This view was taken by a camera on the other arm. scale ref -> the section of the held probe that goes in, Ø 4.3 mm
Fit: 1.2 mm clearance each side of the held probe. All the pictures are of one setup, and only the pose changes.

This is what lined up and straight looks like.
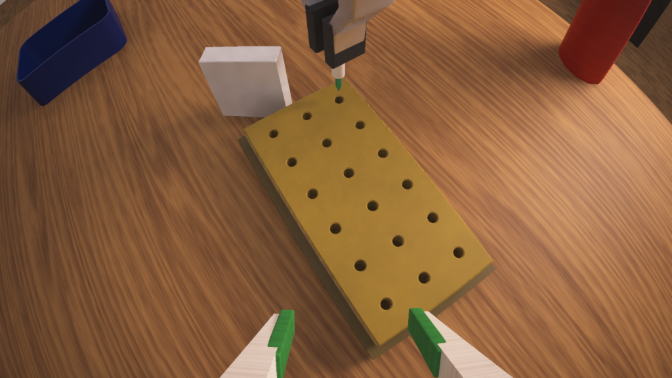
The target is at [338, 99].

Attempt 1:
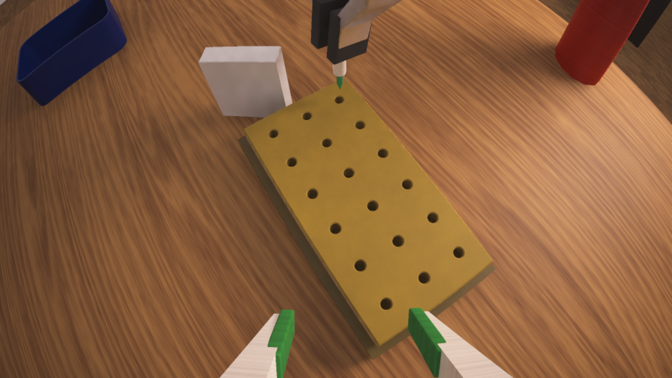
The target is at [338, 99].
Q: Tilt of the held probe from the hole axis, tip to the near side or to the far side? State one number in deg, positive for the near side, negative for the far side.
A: 0
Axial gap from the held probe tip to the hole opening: 0.011 m

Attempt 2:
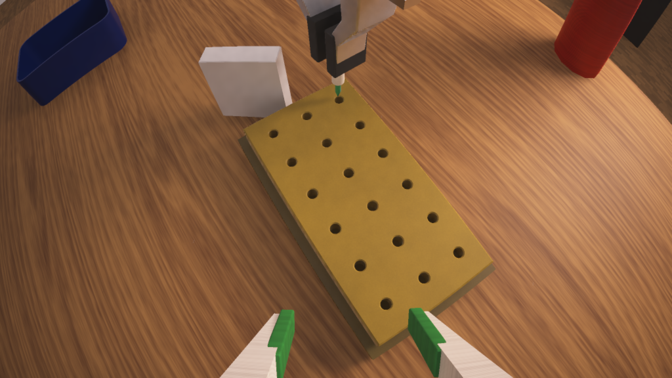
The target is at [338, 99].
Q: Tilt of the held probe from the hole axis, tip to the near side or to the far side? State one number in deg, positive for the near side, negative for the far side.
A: -2
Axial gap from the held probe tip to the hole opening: 0.003 m

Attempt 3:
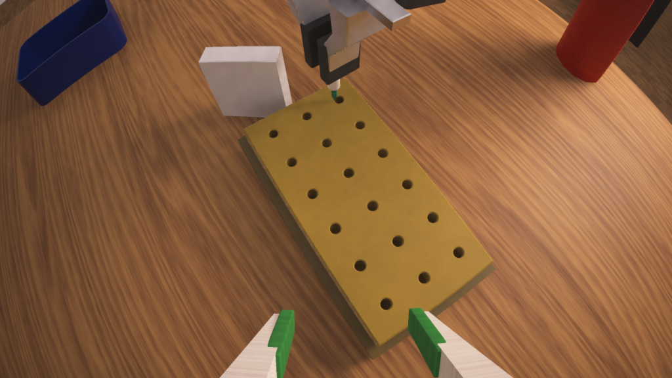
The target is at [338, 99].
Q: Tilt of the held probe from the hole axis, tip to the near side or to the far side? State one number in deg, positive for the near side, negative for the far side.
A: -4
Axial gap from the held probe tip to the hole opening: 0.000 m

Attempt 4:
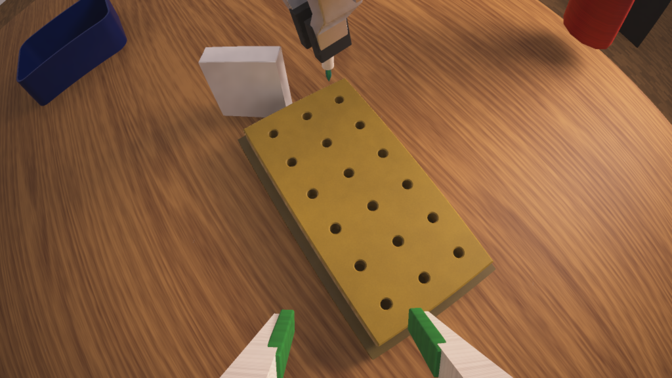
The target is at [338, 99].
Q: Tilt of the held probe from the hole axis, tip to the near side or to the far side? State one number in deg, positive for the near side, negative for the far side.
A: -2
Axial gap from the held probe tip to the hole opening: 0.000 m

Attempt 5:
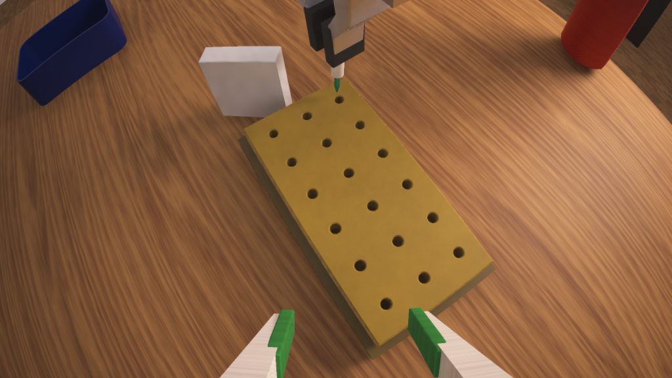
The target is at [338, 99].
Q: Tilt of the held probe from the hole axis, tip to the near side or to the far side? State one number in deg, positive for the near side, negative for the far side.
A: 5
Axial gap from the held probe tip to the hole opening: 0.006 m

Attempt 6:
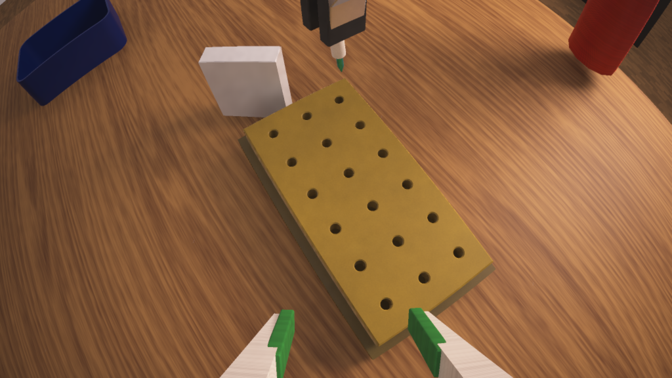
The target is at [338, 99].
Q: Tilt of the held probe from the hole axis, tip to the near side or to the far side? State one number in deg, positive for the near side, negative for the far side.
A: -4
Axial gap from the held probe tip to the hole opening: 0.036 m

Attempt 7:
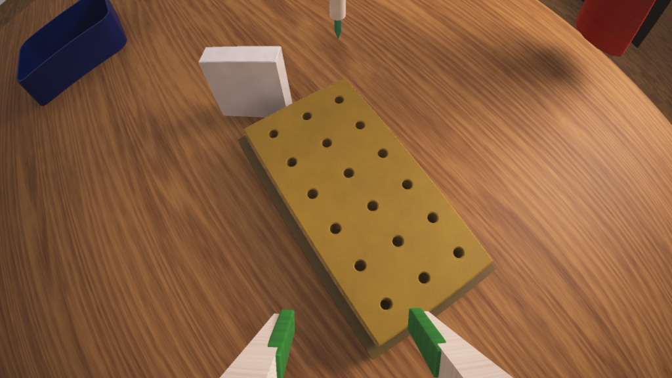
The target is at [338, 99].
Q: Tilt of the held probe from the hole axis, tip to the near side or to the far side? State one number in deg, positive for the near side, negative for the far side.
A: 0
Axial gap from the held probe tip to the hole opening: 0.061 m
